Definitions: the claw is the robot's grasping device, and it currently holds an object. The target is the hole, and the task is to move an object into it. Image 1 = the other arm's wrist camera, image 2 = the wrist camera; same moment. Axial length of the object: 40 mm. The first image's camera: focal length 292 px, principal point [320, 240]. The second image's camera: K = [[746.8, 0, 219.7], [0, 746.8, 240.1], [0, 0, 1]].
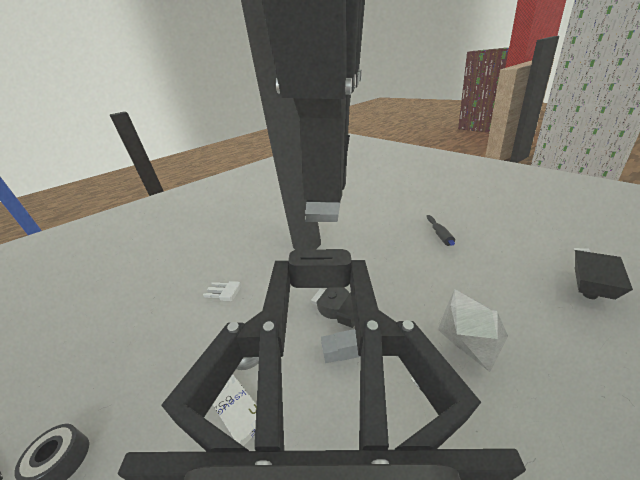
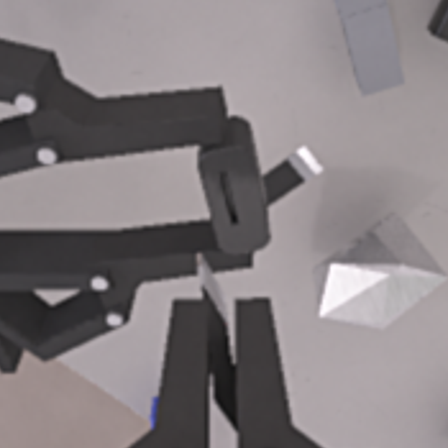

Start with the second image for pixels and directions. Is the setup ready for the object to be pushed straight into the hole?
No. Tilt the object's back end 5.0° to the left and 5.3° toward the viewer, pivoting on its leading end. Twist it 9.6° clockwise, as seen from its back end. Shift the object 4.6 mm to the right and 3.7 mm toward the viewer. Then slide it straight in.

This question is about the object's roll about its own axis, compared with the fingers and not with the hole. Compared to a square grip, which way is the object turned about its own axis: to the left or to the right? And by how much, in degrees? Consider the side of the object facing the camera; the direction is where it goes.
Left, 20.5°
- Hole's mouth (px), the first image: [316, 258]
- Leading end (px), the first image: [321, 221]
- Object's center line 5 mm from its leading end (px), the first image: [322, 211]
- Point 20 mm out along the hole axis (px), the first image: [315, 225]
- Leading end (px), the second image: [211, 274]
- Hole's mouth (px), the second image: [229, 199]
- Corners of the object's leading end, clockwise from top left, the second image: [196, 253], [200, 252], [224, 294], [221, 295]
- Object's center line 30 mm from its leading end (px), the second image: [224, 379]
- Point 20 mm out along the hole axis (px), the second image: [230, 248]
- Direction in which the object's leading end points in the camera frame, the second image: [-0.10, -0.69, 0.72]
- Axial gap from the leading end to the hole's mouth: 25.3 mm
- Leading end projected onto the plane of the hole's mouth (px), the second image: [211, 211]
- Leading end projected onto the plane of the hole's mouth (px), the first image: [321, 263]
